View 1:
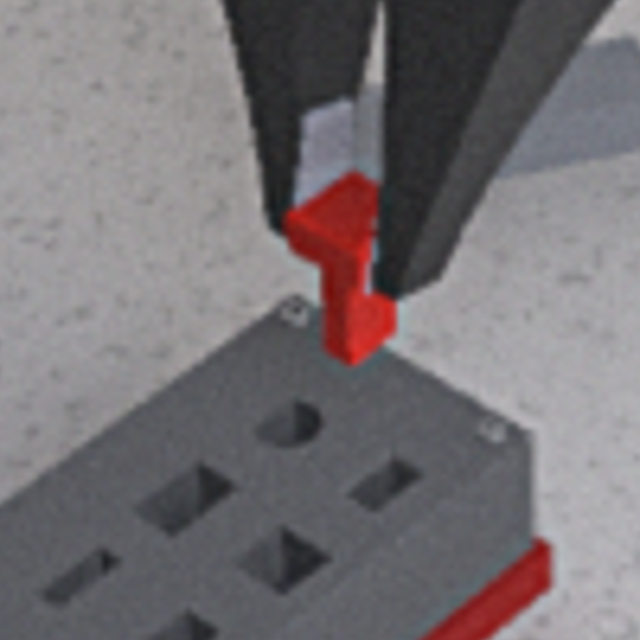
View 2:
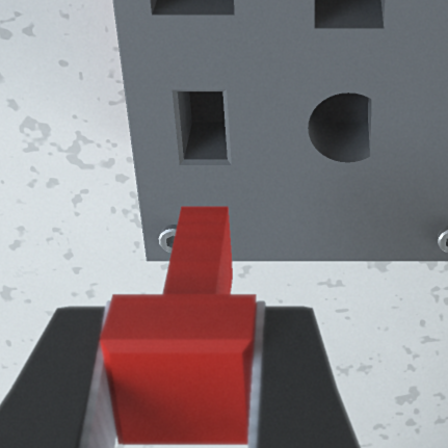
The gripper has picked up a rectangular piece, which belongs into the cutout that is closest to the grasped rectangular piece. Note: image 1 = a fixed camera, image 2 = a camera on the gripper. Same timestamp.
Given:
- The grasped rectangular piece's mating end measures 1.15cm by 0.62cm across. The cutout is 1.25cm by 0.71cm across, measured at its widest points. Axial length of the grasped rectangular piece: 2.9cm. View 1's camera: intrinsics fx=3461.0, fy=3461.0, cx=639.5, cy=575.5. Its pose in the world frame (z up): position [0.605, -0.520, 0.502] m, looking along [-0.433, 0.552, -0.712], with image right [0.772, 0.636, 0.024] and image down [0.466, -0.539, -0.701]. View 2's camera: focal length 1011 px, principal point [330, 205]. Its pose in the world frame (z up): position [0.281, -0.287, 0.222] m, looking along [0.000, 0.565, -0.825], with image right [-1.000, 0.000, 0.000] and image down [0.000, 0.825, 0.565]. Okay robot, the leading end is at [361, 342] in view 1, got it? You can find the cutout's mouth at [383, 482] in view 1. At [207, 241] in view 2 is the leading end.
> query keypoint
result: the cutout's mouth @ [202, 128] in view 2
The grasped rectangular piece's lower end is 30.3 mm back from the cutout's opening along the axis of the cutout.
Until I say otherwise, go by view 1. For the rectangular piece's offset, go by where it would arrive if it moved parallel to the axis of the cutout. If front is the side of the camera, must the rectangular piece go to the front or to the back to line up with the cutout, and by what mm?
To the front, 2.7 mm.

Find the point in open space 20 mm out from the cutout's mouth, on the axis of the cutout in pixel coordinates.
[379, 397]

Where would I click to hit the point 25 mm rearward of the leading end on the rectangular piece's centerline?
[355, 228]

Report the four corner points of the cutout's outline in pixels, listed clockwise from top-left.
[344, 491], [392, 454], [422, 472], [374, 510]

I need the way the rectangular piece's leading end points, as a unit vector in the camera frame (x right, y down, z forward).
[-0.02, 0.70, 0.71]

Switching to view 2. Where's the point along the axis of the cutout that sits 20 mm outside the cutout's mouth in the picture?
[187, 198]

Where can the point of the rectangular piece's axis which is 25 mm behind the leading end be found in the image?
[185, 372]

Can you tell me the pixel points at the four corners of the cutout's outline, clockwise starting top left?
[176, 93], [222, 93], [227, 161], [183, 161]

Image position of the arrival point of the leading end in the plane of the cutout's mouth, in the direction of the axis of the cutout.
[226, 128]

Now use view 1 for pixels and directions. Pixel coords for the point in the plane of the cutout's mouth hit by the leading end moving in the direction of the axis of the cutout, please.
[366, 472]
